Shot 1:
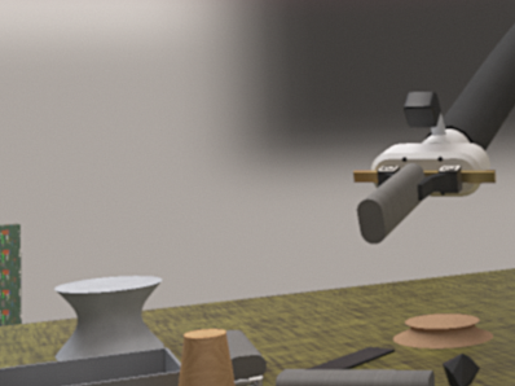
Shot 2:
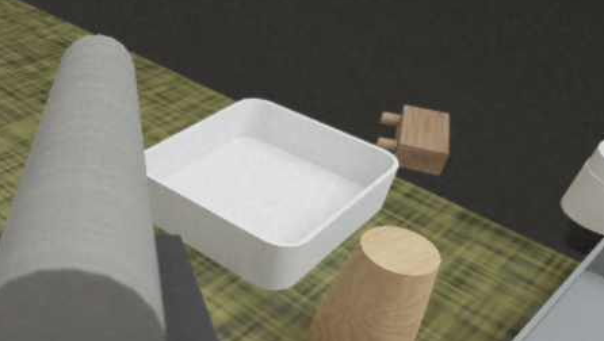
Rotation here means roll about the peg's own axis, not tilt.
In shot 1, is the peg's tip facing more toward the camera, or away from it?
toward
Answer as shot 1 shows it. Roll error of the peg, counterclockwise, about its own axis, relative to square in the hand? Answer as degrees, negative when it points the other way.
5
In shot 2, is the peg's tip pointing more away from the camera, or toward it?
away
